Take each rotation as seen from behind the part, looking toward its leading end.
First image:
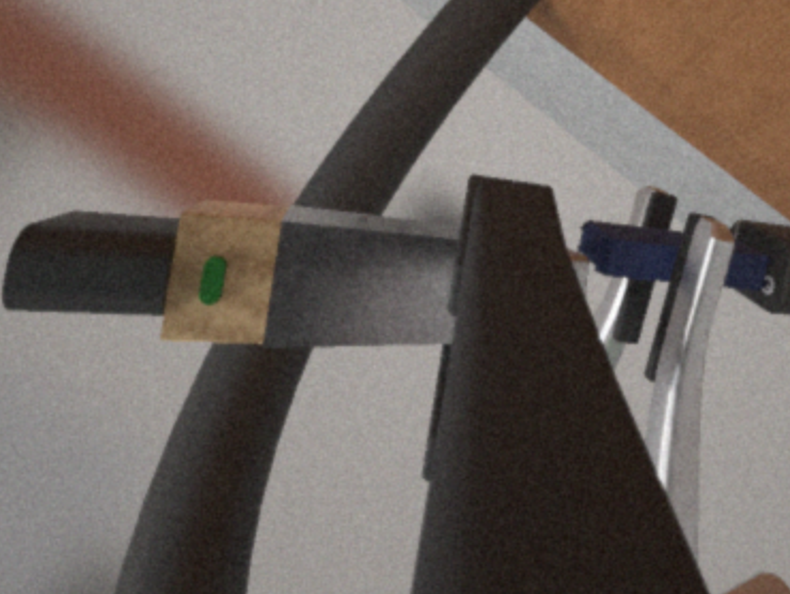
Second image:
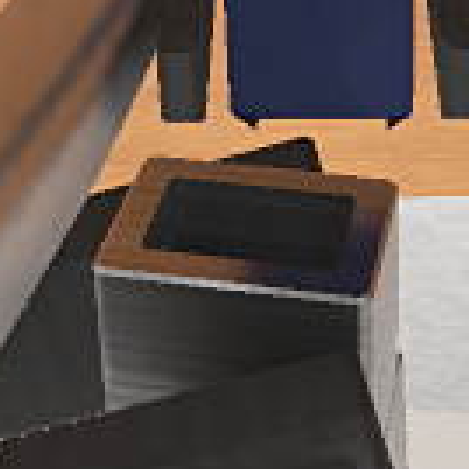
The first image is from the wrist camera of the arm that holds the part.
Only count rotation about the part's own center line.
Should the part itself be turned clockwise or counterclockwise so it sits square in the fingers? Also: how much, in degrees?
Clockwise, 17 degrees
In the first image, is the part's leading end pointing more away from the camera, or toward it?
Away
